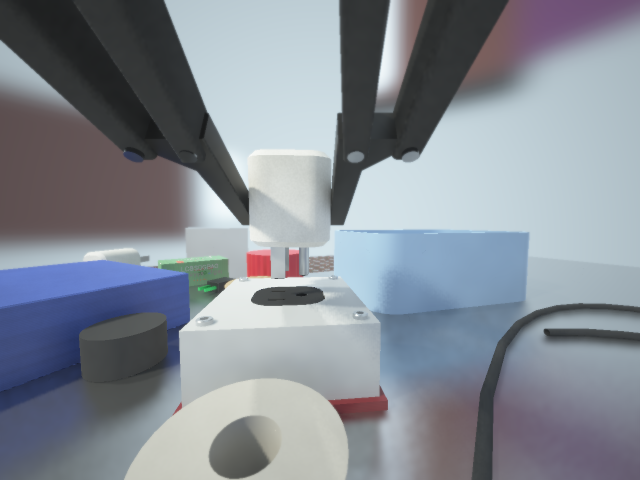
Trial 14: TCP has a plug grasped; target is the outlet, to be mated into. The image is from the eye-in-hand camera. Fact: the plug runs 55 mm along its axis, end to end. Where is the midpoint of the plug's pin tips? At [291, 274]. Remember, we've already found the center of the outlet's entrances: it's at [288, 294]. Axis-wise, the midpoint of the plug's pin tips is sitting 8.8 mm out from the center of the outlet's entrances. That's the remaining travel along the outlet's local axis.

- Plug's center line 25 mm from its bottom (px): [291, 221]
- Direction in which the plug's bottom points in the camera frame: [-0.01, 0.99, 0.15]
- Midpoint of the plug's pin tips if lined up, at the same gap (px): [288, 276]
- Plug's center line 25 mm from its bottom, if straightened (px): [291, 221]
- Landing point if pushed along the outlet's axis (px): [291, 292]

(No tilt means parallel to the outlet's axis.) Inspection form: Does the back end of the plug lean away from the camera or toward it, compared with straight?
The back end leans 5° toward the camera.

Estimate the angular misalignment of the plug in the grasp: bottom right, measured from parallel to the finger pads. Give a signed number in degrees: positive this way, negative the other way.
-1

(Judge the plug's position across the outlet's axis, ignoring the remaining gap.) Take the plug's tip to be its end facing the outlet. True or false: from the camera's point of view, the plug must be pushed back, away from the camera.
False

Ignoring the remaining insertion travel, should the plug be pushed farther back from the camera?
No.
